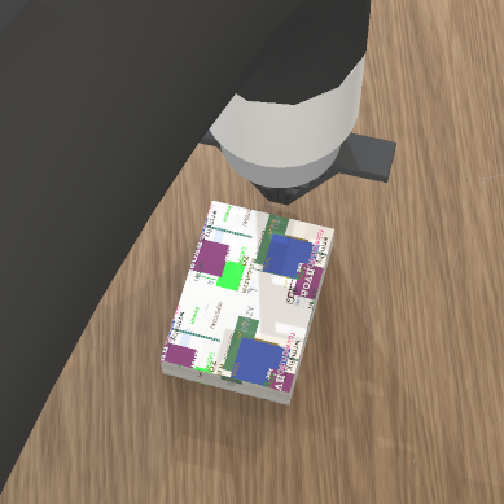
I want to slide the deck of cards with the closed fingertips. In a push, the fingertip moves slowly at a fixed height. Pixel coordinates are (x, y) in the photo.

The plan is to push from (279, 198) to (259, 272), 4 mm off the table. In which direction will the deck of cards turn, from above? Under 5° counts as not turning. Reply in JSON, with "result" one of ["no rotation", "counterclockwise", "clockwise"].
{"result": "no rotation"}
